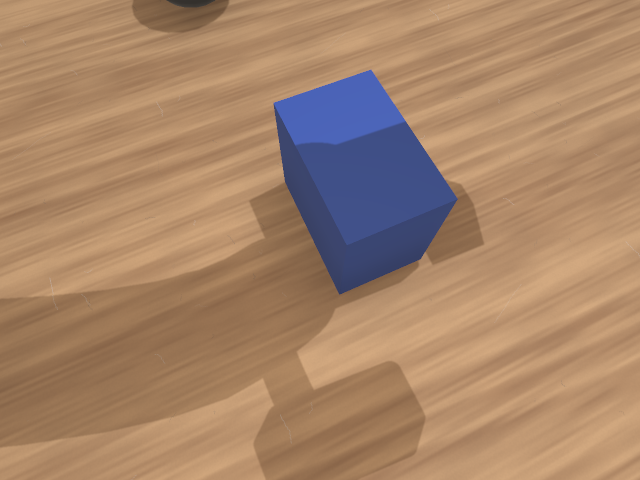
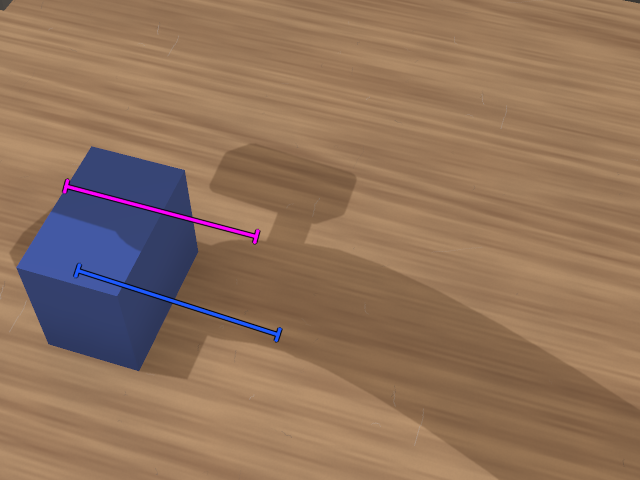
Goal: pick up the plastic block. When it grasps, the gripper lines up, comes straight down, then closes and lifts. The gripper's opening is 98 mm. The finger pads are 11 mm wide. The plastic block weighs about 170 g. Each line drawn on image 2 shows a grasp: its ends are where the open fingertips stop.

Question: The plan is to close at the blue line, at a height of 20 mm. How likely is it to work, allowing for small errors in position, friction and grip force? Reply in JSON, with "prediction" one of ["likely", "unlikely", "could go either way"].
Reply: {"prediction": "unlikely"}
